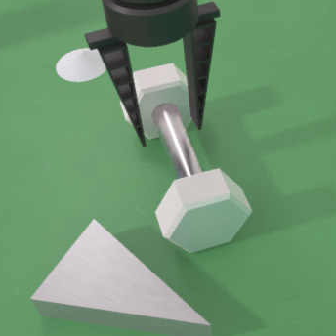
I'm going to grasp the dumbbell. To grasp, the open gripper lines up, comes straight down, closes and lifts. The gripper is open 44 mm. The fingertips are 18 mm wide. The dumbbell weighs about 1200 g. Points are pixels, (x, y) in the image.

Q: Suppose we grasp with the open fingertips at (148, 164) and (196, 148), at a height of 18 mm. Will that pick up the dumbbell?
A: Yes
